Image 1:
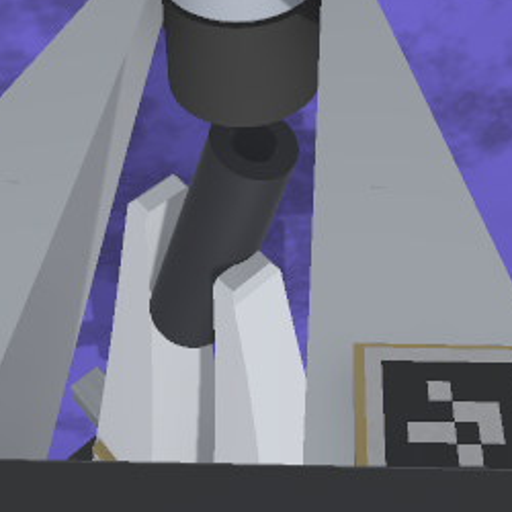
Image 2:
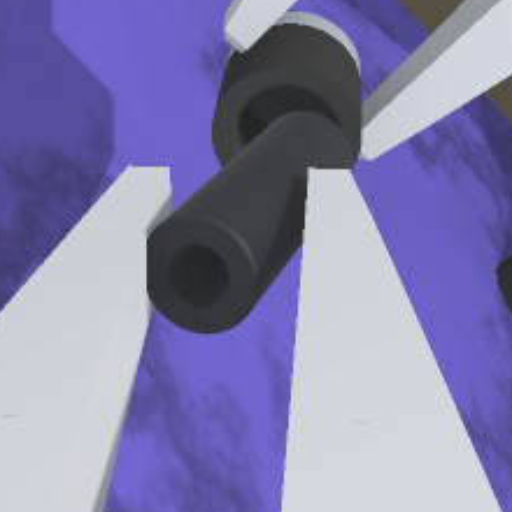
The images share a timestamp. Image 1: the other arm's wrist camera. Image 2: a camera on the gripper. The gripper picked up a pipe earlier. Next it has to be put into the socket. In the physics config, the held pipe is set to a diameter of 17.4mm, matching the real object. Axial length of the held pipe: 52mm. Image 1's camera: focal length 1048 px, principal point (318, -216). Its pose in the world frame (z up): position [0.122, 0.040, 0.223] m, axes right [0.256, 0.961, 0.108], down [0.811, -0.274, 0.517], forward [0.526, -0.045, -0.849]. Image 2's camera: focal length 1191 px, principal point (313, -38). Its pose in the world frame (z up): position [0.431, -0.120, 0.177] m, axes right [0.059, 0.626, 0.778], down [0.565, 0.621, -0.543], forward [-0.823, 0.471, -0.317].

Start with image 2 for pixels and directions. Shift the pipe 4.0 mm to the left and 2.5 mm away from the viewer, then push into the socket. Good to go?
Not yet. Tilt the pipe's rear end 15° to the right and 8° away from the viewer, pivoting on its tip. Then make that move, and push it straight in.
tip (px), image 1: (254, 141)
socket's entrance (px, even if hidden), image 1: (246, 71)
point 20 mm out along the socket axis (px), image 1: (249, 152)
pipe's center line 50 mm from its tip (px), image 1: (192, 302)
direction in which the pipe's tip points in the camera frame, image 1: [0.29, -0.83, -0.47]
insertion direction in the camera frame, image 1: [0.00, -0.90, -0.43]
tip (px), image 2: (306, 157)
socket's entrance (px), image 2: (286, 135)
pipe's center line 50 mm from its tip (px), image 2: (203, 269)
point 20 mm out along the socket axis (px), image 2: (280, 188)
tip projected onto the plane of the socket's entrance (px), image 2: (308, 125)
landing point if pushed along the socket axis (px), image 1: (252, 88)

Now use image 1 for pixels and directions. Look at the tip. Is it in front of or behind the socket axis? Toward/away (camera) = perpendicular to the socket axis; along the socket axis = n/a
in front

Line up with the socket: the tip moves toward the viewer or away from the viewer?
away

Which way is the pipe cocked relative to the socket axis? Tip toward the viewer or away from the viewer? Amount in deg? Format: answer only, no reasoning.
toward, 5°

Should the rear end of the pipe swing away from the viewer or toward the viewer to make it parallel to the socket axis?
toward
